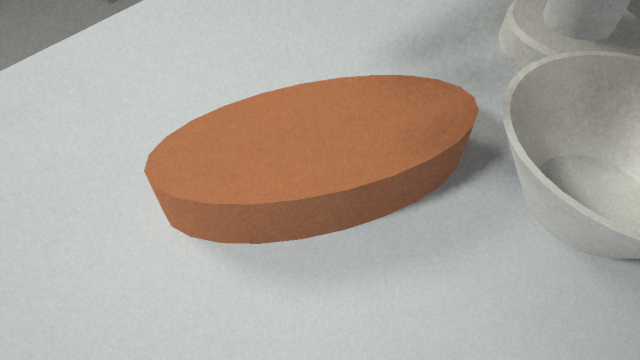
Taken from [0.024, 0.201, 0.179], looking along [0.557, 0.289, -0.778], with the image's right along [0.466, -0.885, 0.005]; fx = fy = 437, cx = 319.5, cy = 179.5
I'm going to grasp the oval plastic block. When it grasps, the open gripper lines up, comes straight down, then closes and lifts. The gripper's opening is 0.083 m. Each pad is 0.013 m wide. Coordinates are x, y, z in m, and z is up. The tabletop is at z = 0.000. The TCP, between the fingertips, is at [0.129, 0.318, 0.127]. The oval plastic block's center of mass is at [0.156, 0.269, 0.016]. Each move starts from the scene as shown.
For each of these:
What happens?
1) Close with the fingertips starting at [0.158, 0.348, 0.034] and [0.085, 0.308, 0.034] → The fingers miss it, and close on air.
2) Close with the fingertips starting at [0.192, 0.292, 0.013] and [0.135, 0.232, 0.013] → It's held firmly, and lifts cleanly.
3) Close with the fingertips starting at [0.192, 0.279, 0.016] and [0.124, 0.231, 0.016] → A finger hits the oval plastic block on the way in.
